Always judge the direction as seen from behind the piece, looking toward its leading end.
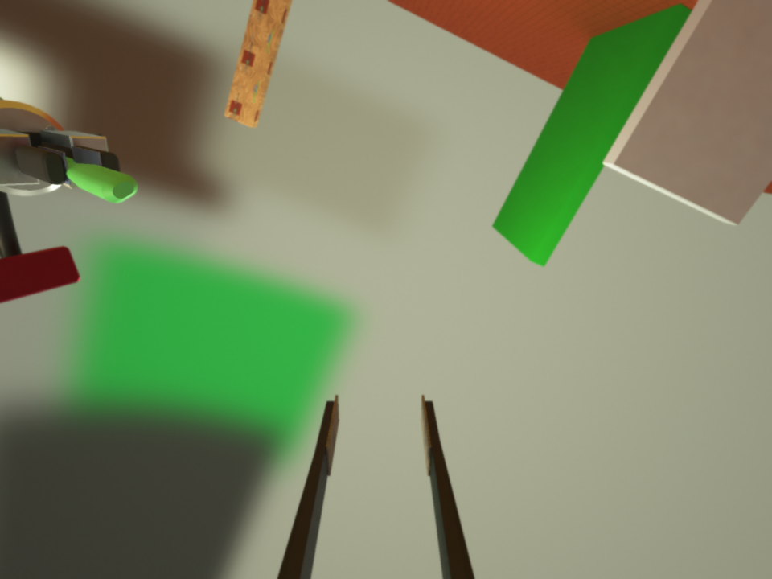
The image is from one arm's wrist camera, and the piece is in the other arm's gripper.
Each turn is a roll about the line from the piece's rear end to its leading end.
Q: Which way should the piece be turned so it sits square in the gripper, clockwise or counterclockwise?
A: counterclockwise
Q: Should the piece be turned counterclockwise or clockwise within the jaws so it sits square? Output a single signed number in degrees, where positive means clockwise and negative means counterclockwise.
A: -28.4
